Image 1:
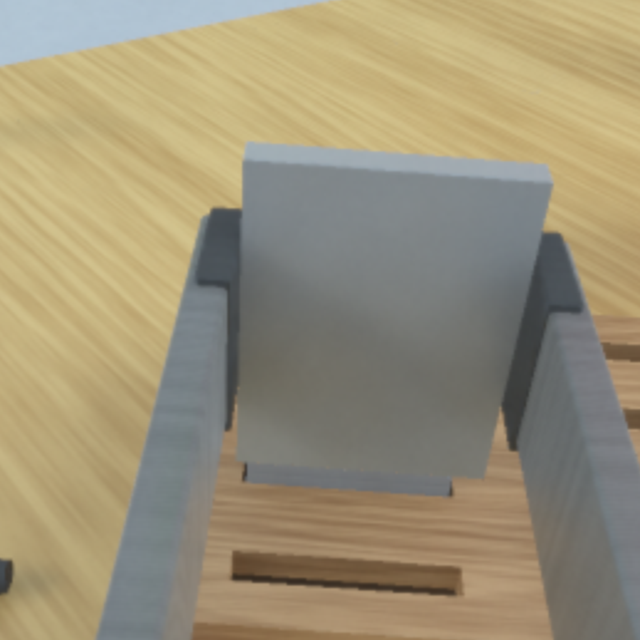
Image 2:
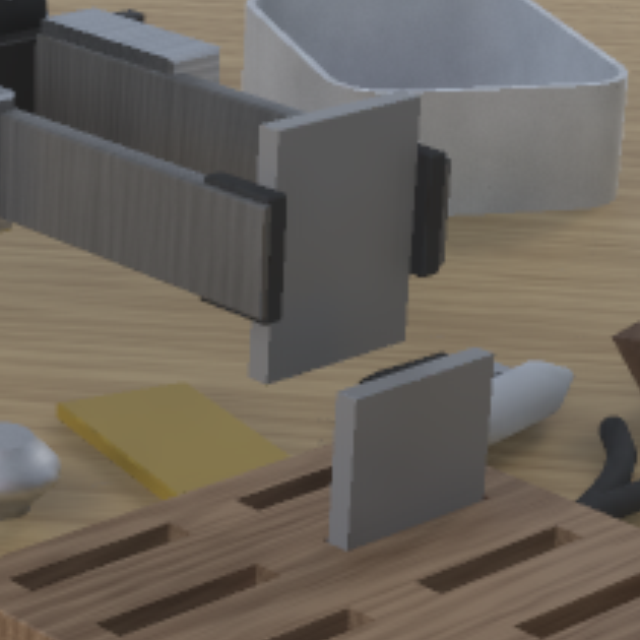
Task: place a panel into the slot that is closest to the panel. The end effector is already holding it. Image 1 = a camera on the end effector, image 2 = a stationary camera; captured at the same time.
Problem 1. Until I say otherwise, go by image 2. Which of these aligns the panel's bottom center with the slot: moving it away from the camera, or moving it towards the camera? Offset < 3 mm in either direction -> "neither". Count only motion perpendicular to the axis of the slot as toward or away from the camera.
neither
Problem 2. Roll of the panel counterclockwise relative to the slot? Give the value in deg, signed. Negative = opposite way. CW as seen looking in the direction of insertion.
0
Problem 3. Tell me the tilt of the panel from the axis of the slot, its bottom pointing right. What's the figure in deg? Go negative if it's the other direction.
0
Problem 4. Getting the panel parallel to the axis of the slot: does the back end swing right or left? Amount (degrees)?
0°
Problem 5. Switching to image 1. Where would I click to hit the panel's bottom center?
(360,460)
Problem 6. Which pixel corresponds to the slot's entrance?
(346,573)
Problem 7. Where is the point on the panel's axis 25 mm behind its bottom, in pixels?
(376,332)
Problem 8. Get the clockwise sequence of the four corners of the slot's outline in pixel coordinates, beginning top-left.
(232,550), (461,566), (464,597), (228,580)
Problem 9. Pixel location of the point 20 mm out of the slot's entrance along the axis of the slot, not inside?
(357,492)
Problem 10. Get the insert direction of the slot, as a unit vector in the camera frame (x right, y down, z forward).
[-0.06, 0.77, 0.63]
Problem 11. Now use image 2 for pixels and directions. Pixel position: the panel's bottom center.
(328,359)
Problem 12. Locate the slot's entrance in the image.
(318,479)
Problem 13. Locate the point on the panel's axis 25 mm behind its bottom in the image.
(334,241)
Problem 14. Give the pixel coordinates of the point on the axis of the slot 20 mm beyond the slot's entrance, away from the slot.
(323,388)
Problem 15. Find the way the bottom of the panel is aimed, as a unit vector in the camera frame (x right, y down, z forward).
[-0.03, 0.92, 0.39]
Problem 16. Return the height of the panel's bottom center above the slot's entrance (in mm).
26
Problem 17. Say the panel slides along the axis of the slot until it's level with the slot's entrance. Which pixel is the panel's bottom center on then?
(321,480)
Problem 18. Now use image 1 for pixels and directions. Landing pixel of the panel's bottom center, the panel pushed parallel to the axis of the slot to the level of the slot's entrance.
(346,570)
